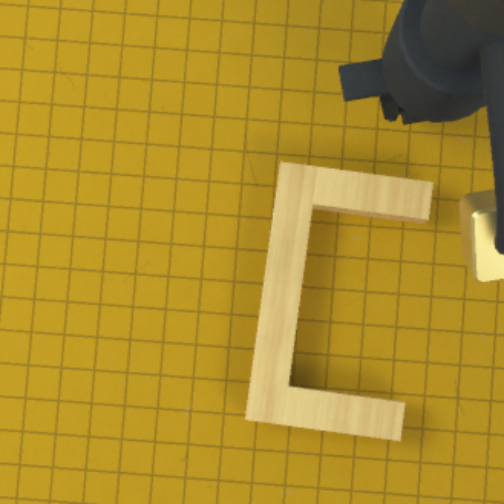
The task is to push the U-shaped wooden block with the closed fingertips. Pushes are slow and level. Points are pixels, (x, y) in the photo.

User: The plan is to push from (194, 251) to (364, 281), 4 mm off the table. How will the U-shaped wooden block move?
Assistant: It slides, and turns clockwise by about 25° (seen from above).
